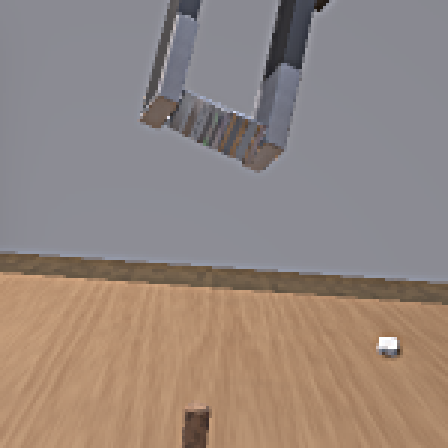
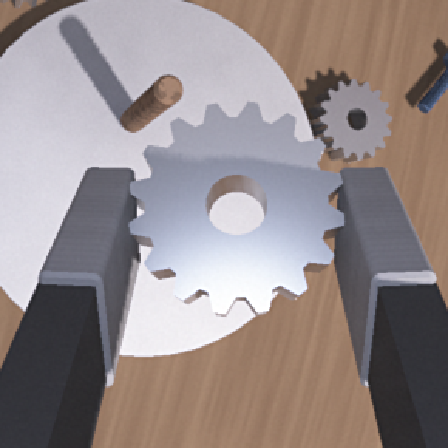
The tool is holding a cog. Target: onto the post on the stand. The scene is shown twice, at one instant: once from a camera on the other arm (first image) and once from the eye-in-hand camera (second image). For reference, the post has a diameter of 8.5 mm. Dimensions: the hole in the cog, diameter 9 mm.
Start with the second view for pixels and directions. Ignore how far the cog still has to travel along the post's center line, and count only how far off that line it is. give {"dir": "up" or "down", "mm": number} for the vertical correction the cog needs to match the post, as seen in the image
{"dir": "up", "mm": 38.3}
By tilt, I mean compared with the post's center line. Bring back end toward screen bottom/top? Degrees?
Toward screen bottom, 8°
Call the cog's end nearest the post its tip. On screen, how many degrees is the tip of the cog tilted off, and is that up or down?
8°, down
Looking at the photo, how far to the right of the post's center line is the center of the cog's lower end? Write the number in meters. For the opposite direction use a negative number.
-0.0071
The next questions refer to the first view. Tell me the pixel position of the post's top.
[197, 405]
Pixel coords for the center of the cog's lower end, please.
[208, 144]
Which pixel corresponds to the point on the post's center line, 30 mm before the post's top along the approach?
[206, 315]
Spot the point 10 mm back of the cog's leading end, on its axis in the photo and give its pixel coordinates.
[221, 114]
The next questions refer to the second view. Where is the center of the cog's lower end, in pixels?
[236, 219]
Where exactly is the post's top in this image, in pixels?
[169, 88]
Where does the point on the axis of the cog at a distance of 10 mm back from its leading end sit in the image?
[236, 207]
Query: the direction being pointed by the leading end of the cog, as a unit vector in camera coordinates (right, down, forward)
[0.00, 0.38, 0.93]
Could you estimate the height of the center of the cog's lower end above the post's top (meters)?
0.0793 m
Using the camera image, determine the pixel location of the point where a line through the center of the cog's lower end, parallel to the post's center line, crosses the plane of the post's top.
[141, 228]
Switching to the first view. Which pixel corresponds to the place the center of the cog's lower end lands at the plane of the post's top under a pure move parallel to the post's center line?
[189, 369]
